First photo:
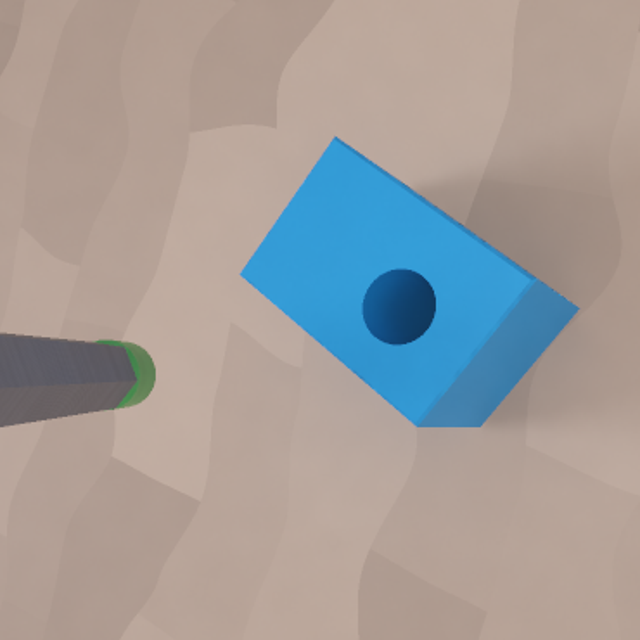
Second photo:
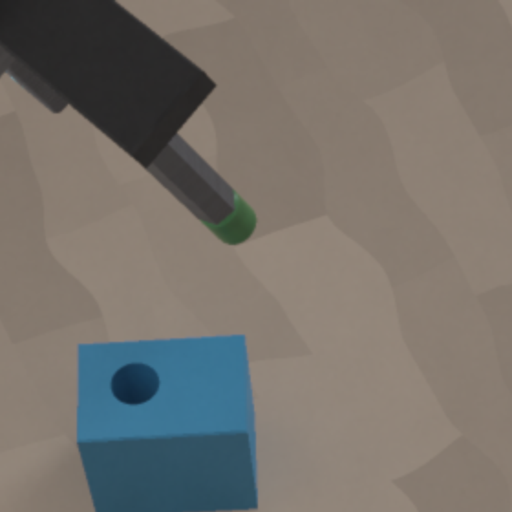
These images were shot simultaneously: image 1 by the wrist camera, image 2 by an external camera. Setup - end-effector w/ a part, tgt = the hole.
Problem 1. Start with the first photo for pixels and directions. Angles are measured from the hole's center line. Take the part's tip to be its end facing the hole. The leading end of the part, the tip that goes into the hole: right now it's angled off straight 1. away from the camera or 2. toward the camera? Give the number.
1

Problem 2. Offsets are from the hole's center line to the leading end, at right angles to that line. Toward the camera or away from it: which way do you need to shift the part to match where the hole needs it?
Toward

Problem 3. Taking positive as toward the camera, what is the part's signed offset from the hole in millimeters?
-36.5 mm

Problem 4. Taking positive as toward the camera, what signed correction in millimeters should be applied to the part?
+36.5 mm

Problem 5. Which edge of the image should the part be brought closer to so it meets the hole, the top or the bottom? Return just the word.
top
